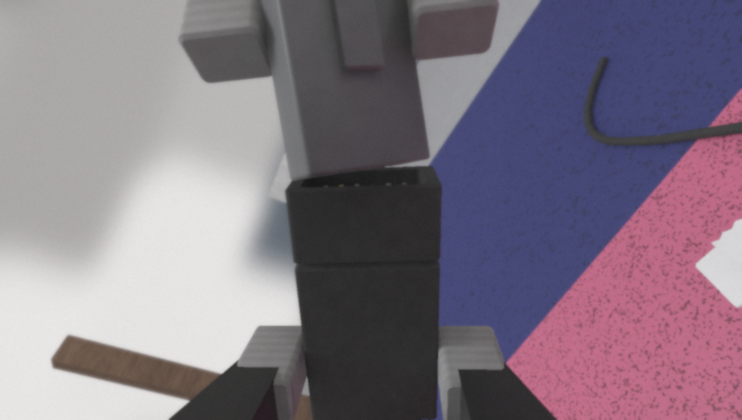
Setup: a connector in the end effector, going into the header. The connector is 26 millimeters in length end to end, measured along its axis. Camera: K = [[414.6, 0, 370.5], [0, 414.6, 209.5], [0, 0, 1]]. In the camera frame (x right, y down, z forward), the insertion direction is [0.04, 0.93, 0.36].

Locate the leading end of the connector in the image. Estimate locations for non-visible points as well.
x=362, y=169
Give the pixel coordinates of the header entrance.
x=364, y=177
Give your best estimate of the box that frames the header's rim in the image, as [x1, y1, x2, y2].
[299, 168, 427, 187]
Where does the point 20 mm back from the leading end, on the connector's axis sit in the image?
x=337, y=16
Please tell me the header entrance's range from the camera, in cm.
6.4 cm
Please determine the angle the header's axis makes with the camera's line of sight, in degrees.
74 degrees
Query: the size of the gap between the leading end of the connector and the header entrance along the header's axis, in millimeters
3.6 mm
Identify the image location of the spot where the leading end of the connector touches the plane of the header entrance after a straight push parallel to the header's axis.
x=363, y=194
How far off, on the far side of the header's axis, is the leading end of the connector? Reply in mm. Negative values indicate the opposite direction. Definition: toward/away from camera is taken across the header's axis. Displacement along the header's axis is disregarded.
-8.2
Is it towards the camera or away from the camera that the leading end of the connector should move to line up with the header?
away
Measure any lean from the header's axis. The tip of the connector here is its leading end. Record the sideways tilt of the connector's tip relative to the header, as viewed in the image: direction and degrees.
Right, 6°
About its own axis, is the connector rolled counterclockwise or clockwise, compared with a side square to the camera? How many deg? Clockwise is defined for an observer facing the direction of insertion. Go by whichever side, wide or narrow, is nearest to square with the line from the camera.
counterclockwise, 28 degrees
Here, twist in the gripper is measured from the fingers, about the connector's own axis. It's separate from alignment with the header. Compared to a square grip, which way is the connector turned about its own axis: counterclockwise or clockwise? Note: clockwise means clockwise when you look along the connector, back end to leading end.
counterclockwise
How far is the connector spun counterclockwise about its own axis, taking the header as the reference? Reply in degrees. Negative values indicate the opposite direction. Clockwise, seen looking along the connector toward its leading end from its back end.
32
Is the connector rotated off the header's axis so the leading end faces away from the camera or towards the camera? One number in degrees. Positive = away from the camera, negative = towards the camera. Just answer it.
-17
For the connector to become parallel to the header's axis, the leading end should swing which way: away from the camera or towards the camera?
away
